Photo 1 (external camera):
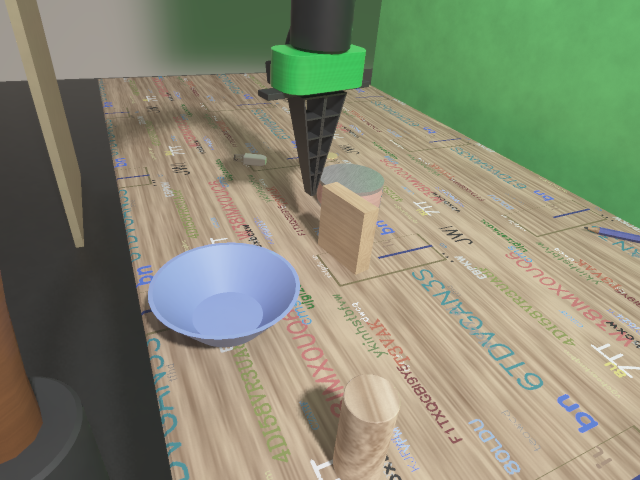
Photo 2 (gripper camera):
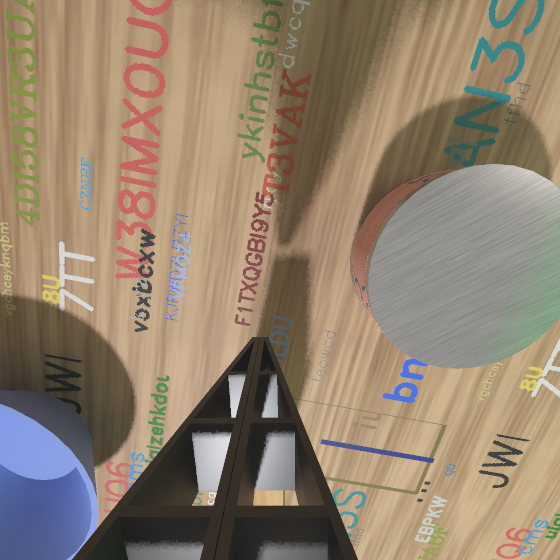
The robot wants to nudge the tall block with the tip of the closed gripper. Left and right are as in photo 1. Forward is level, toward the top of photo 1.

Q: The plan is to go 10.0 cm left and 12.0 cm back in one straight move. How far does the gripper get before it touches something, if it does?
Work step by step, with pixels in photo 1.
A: Path of the gripper's tip: [310, 193] to [195, 249]
Height above the table: 4.6 cm to 4.6 cm
Nothing is in the way.
Answer: All the way
